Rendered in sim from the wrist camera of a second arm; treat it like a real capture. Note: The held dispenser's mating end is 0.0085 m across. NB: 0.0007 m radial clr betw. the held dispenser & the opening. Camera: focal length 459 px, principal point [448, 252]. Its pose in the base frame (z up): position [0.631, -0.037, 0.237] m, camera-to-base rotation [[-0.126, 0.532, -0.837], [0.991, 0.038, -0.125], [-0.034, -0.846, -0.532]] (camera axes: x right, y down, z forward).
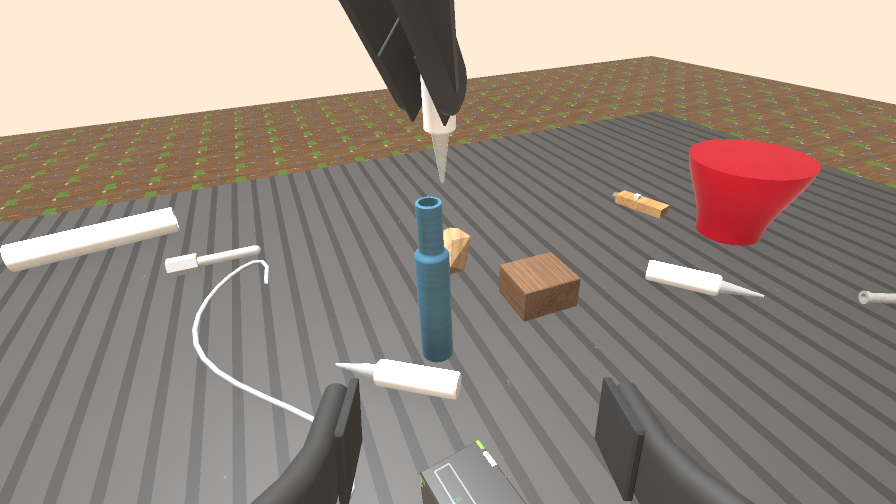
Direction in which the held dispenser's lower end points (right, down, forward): [0.03, 0.85, 0.53]
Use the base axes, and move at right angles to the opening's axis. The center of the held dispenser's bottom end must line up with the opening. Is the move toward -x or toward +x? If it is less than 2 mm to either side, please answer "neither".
+x
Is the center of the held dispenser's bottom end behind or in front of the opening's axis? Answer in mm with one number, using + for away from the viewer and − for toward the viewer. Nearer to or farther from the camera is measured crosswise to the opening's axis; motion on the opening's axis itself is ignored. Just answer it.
3.3
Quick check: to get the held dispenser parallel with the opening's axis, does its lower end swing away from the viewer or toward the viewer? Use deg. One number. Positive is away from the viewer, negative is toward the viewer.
0
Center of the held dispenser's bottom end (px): [442, 182]
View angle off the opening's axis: 64 deg
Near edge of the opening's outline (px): [428, 206]
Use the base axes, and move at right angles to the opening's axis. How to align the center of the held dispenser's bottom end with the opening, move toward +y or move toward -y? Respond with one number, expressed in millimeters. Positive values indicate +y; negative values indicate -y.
-6.5
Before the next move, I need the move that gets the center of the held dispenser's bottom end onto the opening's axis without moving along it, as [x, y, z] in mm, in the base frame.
[4.5, -6.5, 0.0]
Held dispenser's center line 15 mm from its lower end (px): [440, 152]
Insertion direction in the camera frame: [0.03, 0.85, 0.53]
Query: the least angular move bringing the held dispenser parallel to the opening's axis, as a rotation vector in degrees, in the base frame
[0, 0, 0]
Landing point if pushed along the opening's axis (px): [443, 198]
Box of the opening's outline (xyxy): [418, 197, 438, 206]
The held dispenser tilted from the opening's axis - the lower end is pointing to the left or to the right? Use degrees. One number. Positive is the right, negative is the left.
0
